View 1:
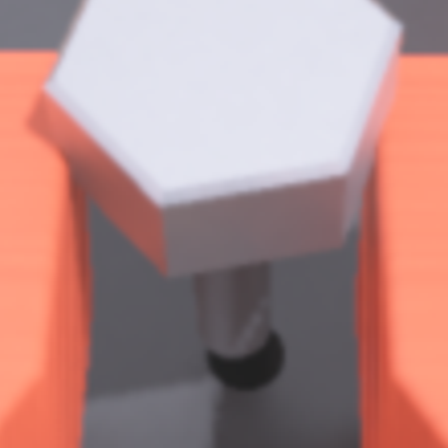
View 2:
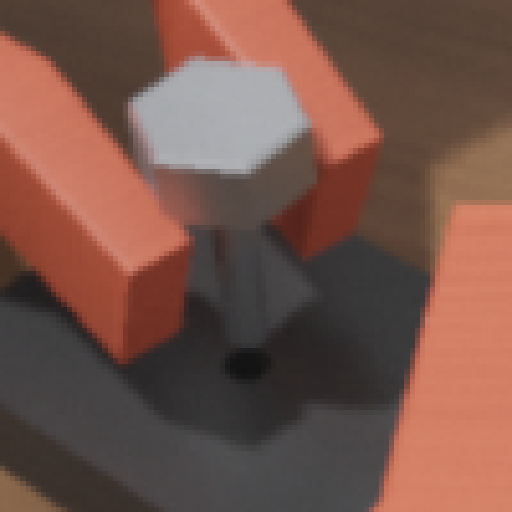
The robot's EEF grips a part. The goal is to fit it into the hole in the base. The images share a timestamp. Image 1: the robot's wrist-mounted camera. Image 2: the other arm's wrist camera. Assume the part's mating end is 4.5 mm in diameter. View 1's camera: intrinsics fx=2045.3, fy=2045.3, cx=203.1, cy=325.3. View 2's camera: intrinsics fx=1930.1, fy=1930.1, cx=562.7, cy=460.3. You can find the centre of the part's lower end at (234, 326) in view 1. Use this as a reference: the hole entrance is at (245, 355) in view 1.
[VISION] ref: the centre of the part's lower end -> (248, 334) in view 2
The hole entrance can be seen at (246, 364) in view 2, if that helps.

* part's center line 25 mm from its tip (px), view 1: (225, 103)
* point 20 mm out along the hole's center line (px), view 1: (247, 196)
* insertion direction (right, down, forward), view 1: [0.01, 0.44, 0.90]
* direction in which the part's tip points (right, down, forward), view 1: [0.03, 0.45, 0.89]
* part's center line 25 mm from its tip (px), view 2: (224, 150)
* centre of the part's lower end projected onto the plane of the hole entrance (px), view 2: (252, 361)
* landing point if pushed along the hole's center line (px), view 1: (234, 354)

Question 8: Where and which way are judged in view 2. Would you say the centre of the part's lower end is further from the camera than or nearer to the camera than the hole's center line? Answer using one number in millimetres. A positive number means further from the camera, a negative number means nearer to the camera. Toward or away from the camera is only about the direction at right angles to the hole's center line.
0.4

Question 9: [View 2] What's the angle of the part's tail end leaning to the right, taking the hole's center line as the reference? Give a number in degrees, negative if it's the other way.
1

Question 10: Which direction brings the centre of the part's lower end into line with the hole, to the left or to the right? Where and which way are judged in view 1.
right
